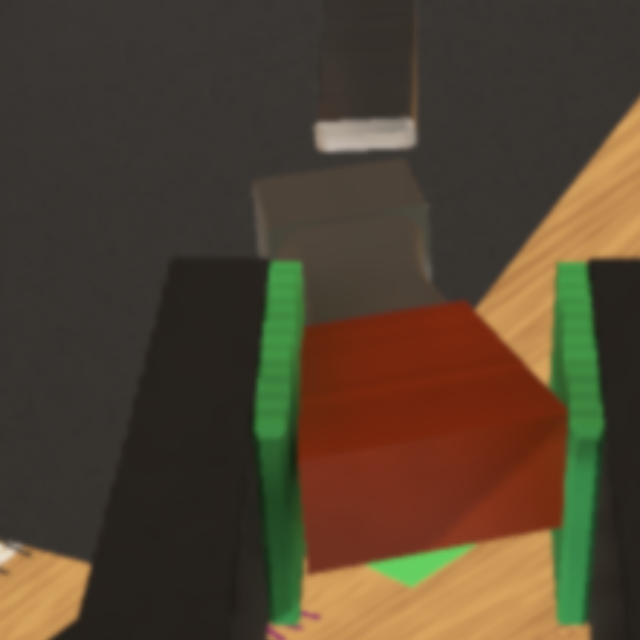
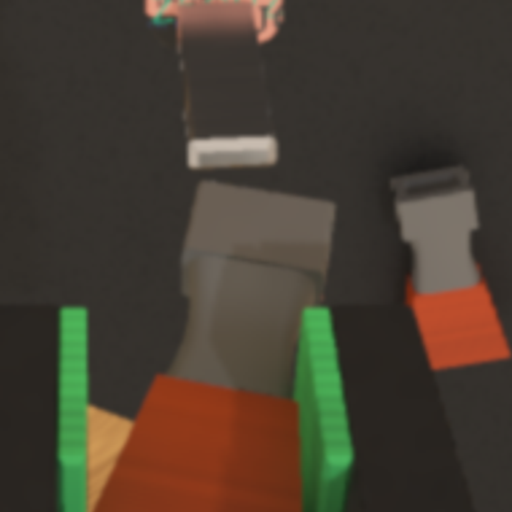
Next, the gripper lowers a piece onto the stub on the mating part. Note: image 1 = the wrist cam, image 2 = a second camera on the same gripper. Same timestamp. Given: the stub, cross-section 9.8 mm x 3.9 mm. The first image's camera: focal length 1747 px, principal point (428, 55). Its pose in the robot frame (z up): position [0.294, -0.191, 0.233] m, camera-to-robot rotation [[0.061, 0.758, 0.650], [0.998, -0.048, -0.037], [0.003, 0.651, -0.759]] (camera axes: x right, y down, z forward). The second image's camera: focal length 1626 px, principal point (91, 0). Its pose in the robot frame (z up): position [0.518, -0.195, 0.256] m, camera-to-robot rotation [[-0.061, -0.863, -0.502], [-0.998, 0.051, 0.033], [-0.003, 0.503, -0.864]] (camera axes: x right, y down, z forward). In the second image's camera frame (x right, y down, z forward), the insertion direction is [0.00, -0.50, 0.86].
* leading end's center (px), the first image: (332, 207)
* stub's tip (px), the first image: (365, 141)
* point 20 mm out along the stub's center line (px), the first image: (359, 297)
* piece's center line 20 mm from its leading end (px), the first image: (376, 324)
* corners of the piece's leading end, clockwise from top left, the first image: (252, 178), (405, 156), (409, 235), (258, 258)
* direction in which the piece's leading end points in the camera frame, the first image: [-0.23, -0.41, 0.88]
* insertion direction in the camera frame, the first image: [0.00, -0.65, 0.76]
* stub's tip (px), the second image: (232, 157)
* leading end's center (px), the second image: (265, 214)
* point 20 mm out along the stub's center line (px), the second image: (246, 274)
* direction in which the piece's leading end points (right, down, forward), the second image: [0.23, -0.70, 0.68]
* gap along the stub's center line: 9 mm
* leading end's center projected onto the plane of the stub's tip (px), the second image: (257, 162)
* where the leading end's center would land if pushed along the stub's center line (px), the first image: (336, 137)

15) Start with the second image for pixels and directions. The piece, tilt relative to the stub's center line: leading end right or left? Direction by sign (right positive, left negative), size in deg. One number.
15

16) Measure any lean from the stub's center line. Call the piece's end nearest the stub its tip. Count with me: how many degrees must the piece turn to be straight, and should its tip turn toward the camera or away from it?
14 degrees, away from the camera.

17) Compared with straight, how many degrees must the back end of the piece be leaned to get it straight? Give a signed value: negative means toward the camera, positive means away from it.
-14°

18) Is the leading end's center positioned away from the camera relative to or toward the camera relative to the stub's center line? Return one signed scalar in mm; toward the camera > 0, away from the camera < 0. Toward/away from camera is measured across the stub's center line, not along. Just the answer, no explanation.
-1

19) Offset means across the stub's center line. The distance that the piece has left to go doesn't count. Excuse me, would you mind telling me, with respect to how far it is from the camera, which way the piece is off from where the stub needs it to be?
Too far from the camera

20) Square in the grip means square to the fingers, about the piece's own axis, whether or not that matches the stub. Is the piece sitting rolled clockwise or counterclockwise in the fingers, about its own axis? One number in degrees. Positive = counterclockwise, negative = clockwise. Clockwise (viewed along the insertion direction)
2
